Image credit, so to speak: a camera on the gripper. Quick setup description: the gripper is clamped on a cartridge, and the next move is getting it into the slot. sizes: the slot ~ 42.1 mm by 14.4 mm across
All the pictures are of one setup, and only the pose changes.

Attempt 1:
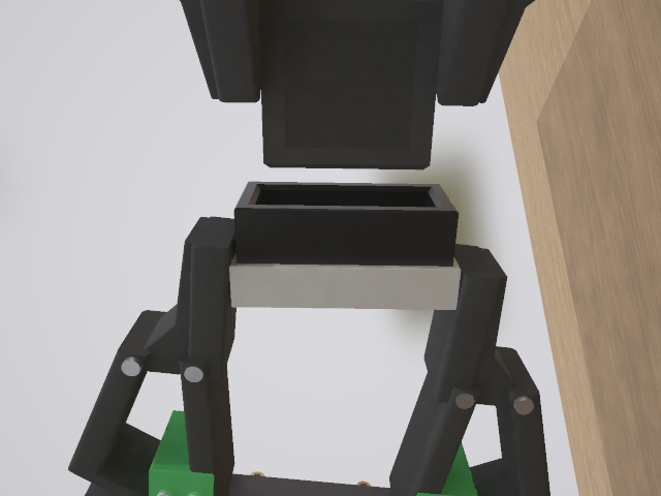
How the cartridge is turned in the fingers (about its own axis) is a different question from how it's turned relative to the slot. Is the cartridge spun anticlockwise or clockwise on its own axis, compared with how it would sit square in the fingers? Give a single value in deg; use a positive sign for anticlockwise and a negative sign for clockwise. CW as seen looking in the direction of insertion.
0

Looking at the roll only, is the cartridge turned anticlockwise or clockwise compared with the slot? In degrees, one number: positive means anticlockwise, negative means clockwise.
0

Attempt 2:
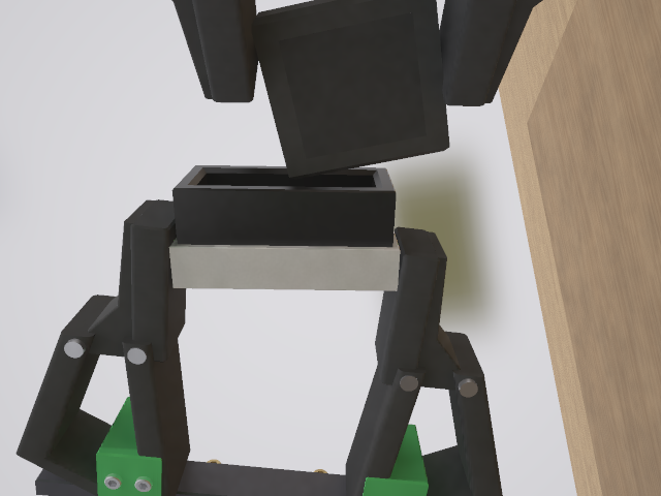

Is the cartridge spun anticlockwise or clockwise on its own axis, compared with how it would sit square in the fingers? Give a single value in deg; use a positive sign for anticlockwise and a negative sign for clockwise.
1

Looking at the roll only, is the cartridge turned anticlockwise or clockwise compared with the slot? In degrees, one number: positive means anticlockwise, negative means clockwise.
0

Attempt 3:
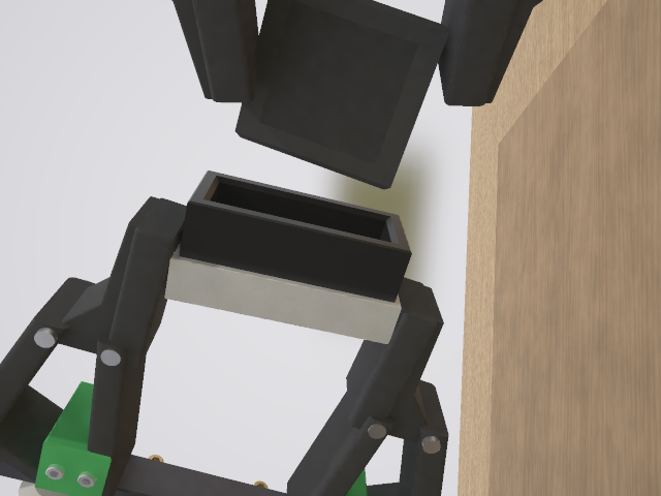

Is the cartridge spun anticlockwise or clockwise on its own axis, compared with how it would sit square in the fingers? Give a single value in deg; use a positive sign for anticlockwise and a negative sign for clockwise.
-11

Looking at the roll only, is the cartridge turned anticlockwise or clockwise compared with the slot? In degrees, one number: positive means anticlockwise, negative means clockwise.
-12

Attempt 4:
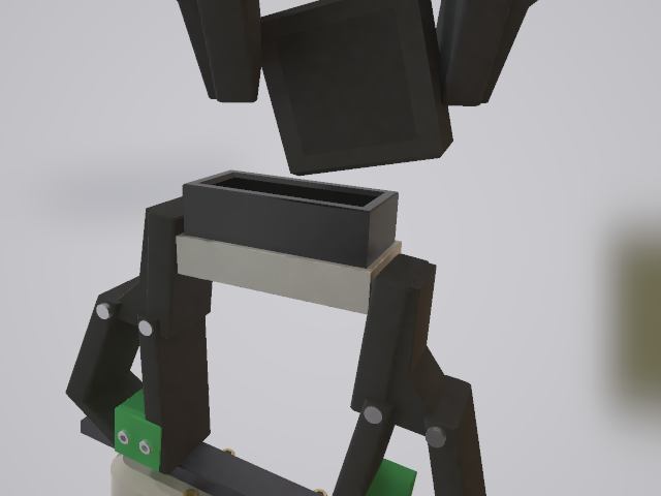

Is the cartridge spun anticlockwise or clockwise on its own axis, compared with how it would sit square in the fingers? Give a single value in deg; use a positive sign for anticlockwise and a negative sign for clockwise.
-24

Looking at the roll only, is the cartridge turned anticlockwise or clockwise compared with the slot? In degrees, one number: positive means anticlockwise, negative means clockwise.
-1

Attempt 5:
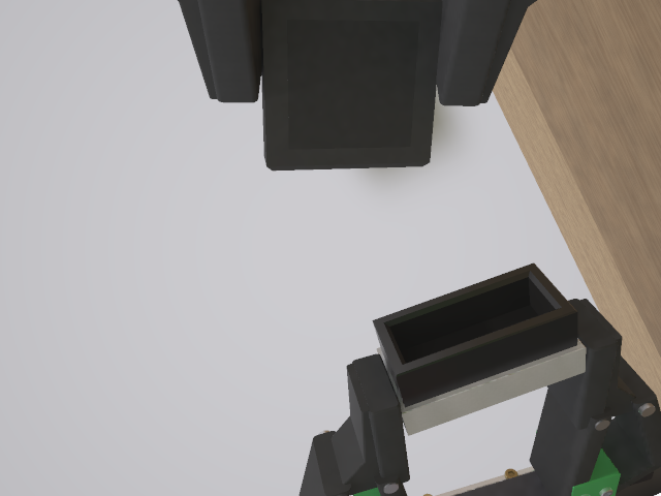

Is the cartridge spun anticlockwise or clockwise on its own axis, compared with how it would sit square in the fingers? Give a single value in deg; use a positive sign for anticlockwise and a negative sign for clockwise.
9

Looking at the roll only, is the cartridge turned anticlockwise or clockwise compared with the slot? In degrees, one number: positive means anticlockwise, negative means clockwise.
-1

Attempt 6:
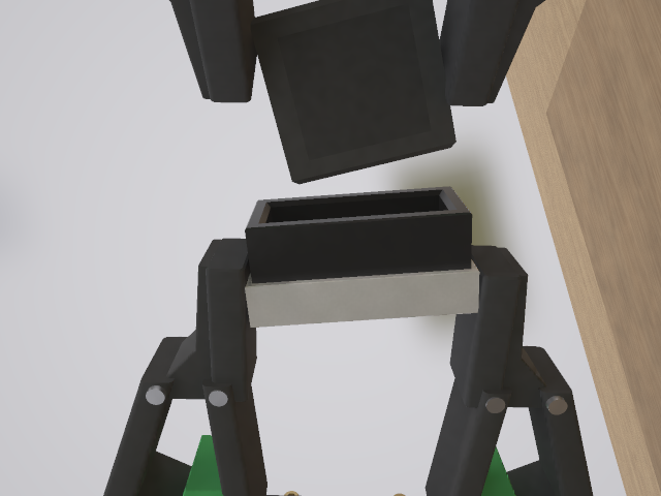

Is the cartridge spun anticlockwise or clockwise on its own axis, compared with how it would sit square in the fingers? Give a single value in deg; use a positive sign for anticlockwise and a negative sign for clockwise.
0

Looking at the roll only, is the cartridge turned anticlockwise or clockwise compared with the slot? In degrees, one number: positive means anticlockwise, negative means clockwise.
0
